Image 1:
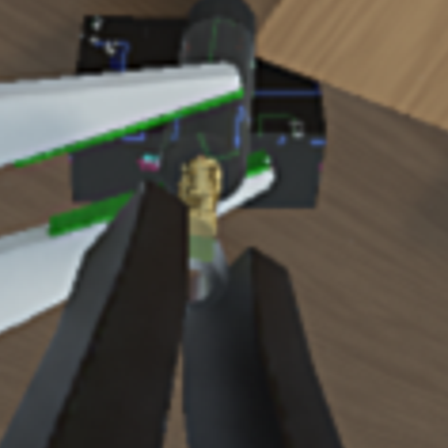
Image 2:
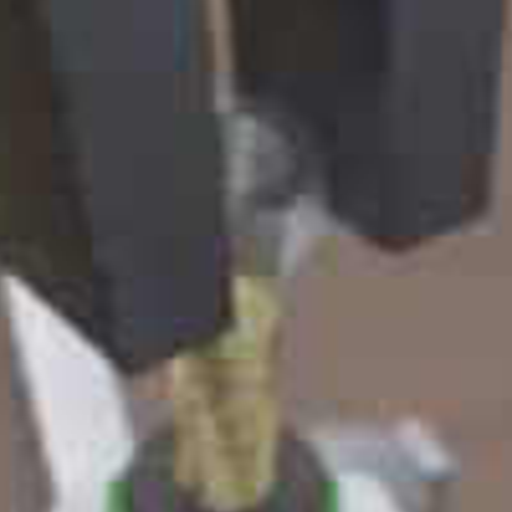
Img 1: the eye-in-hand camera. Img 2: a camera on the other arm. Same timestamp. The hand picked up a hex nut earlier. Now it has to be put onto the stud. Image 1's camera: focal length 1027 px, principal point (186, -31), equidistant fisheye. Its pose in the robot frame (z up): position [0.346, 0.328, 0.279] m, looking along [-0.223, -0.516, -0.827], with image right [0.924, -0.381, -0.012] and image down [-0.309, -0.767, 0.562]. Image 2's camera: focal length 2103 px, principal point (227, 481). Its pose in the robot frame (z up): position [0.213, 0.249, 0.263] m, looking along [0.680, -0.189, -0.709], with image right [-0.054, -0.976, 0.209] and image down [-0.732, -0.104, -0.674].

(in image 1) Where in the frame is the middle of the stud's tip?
(194, 231)
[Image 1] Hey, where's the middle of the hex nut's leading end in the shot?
(190, 259)
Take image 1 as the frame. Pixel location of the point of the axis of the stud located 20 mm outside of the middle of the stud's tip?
(180, 327)
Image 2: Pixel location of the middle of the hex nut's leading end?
(227, 223)
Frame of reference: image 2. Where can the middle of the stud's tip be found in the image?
(226, 306)
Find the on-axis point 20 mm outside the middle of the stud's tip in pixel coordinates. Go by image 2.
(229, 19)
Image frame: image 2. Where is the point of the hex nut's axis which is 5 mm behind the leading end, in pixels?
(231, 155)
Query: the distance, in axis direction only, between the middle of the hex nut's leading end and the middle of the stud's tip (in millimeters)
6
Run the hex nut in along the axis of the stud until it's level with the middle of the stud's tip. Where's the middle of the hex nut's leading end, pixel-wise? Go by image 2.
(226, 306)
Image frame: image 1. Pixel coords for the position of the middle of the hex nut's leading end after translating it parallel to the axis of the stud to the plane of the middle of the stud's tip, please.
(194, 231)
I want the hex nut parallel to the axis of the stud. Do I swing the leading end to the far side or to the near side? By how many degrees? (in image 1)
3° to the far side
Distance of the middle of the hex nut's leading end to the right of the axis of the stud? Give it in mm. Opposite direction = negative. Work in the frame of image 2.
0
